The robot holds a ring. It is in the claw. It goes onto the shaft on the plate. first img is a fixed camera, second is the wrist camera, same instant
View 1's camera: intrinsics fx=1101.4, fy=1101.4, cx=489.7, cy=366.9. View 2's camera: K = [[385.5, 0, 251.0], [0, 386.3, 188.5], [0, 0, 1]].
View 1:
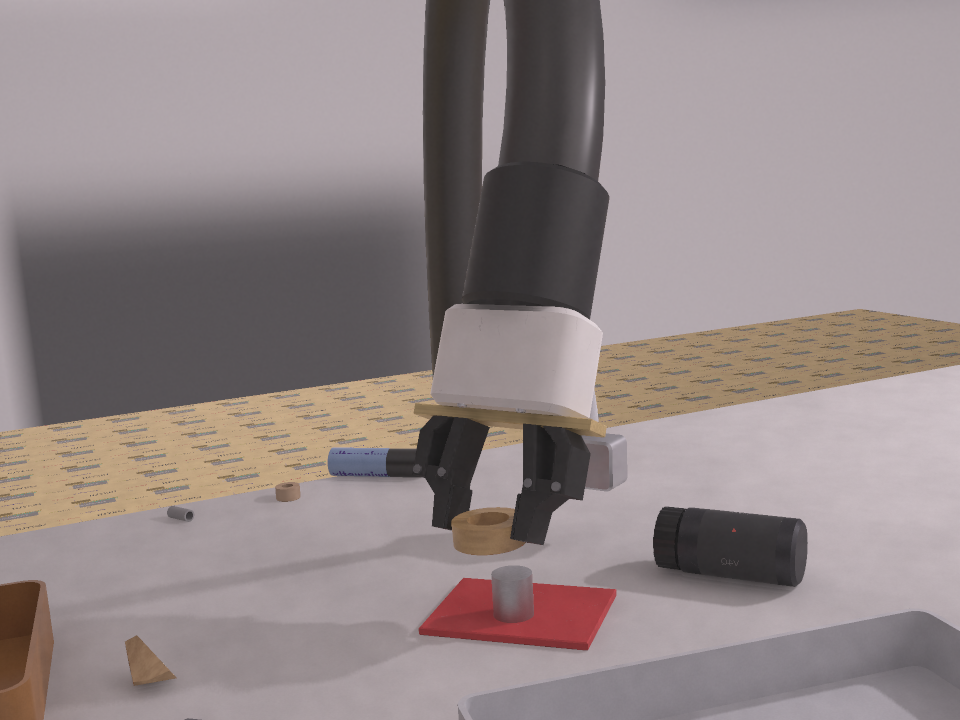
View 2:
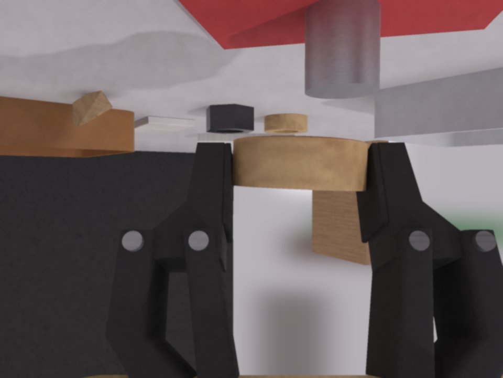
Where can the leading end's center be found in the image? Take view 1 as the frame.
(490, 542)
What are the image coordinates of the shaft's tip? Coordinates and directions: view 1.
(511, 573)
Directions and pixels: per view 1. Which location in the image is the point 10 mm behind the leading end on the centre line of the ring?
(488, 523)
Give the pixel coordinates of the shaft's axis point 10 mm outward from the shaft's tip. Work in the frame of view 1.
(510, 553)
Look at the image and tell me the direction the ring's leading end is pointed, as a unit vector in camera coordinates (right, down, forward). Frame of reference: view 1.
[0.08, 0.98, 0.17]
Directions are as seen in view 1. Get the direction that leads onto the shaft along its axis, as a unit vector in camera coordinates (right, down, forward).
[0.05, 0.98, 0.20]
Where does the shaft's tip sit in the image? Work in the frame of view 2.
(341, 91)
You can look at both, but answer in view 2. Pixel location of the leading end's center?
(299, 142)
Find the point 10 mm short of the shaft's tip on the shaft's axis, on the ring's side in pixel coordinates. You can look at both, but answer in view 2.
(341, 128)
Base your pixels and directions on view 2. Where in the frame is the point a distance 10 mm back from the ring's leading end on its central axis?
(297, 178)
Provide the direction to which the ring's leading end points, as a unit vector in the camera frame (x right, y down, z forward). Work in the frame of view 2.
[0.04, -1.00, -0.03]
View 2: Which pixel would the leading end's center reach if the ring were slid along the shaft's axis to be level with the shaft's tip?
(299, 91)
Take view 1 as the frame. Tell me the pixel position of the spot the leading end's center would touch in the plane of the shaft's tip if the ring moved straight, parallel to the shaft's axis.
(491, 569)
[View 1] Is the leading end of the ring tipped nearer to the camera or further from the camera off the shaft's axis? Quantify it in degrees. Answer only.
nearer, 1 deg
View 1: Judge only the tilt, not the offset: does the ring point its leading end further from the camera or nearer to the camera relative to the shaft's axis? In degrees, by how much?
nearer, 1 deg
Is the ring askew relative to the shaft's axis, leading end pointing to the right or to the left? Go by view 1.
right
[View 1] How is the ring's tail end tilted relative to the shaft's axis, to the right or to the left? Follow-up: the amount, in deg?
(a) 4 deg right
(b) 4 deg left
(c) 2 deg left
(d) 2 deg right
c
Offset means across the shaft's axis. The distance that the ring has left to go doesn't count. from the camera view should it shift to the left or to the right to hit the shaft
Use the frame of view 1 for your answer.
to the right
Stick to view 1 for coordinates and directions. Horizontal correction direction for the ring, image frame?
right
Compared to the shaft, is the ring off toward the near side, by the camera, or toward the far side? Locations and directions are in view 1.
Toward the far side, 6.4 mm.
